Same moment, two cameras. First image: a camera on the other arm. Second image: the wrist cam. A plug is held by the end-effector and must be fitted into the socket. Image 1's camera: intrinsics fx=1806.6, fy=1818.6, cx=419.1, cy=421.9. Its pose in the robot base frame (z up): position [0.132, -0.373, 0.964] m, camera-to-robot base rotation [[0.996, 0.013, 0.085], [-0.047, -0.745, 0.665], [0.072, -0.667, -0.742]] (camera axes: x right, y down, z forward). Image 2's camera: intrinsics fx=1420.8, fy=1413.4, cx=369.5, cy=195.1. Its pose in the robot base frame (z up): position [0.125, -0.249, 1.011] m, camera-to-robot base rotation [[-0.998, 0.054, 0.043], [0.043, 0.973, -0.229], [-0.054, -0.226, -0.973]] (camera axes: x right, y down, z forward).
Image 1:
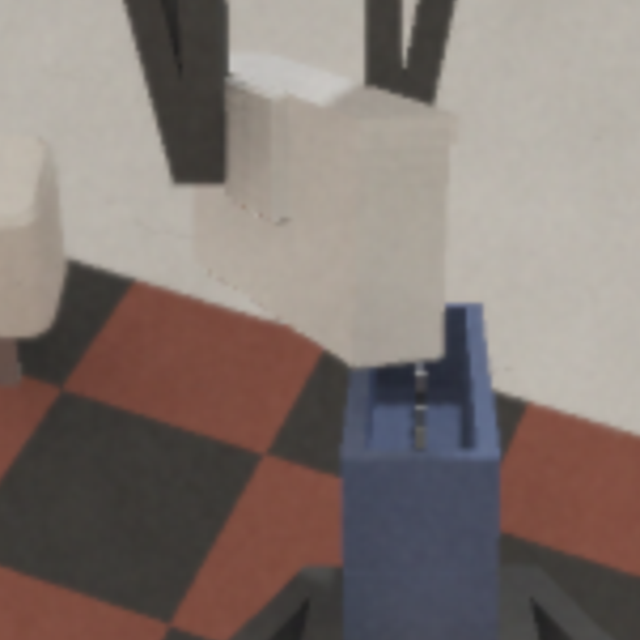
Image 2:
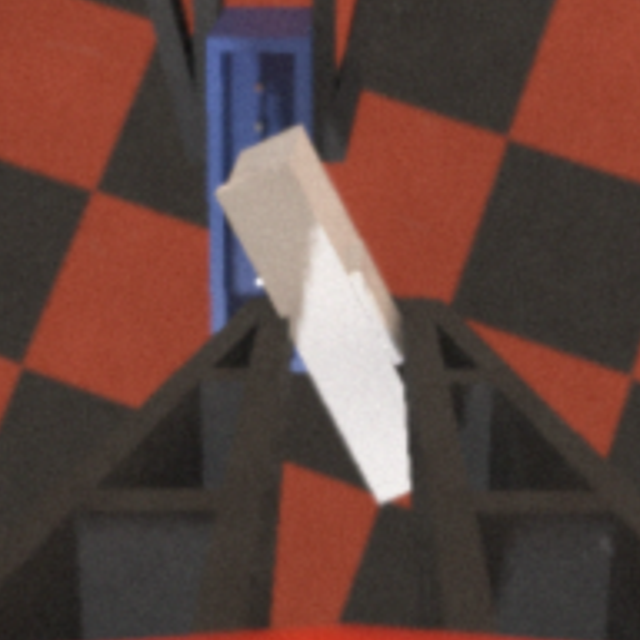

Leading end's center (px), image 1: [306, 308]
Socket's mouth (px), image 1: [420, 370]
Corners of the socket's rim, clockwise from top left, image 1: [375, 306], [465, 306], [477, 450], [363, 450]
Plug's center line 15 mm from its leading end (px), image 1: [308, 109]
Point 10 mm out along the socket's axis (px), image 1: [420, 236]
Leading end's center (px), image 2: [341, 275]
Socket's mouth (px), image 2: [258, 210]
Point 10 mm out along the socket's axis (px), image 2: [252, 238]
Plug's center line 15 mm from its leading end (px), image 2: [336, 330]
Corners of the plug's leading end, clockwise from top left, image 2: [241, 151], [301, 123], [437, 392], [380, 417]
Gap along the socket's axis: 2.9 mm
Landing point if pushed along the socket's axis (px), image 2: [342, 266]
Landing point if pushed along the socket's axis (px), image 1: [307, 345]
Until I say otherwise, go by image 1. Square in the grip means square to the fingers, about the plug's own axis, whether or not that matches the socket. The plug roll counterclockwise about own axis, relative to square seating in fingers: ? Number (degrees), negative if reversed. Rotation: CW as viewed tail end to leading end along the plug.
26
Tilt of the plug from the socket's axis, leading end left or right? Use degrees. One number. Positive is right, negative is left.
-2
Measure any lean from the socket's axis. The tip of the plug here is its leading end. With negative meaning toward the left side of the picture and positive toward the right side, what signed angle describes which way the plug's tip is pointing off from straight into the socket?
-2°
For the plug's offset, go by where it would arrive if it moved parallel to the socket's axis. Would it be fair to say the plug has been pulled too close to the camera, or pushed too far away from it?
pushed
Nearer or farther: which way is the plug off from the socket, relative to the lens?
Farther
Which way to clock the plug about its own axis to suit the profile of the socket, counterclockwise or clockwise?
Clockwise
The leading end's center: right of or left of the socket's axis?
Left
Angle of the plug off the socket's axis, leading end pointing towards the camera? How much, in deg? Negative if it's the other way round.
2
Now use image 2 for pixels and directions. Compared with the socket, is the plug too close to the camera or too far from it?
Too far
